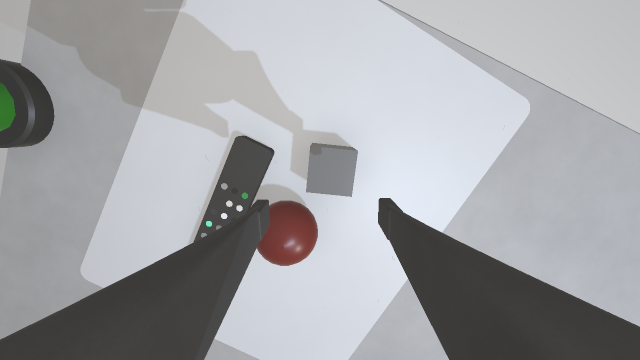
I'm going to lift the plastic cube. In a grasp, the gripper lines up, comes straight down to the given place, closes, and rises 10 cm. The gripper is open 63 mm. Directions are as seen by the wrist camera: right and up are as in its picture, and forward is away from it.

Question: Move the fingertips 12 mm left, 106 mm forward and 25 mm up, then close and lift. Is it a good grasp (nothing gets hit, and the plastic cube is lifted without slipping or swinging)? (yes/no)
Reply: no

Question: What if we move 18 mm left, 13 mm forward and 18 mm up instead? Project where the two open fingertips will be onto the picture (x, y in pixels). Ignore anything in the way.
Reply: (245, 181) and (344, 180)

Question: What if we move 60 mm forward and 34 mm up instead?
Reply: (284, 162) and (360, 160)

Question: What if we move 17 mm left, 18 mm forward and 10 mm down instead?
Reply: (249, 223) and (345, 222)

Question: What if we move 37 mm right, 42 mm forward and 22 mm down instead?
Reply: (330, 233) and (413, 232)
